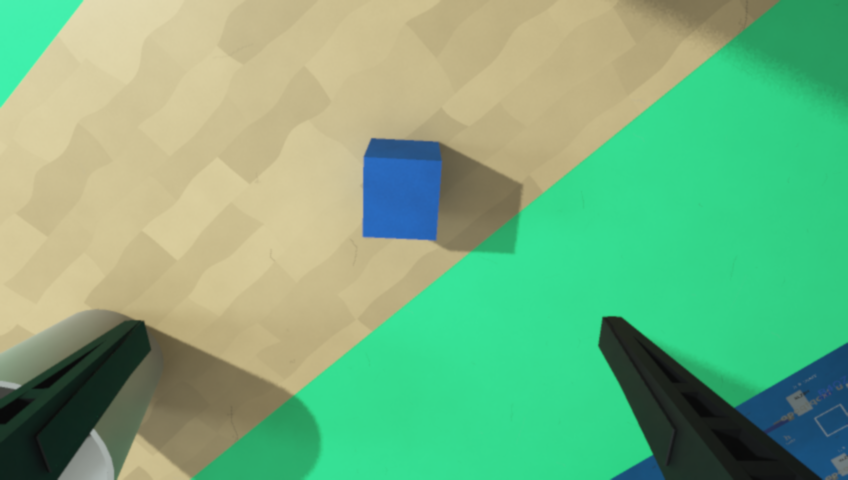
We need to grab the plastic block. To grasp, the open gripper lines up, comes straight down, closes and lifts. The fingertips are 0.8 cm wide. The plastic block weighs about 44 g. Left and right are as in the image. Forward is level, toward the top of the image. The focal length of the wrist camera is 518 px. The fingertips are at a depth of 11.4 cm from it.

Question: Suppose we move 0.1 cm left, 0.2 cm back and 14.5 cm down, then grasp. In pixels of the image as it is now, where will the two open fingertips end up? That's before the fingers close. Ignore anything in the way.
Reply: (292, 170) and (498, 169)

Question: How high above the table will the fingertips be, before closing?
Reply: 1.3 cm

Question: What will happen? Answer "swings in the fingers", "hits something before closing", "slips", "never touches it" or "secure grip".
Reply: secure grip
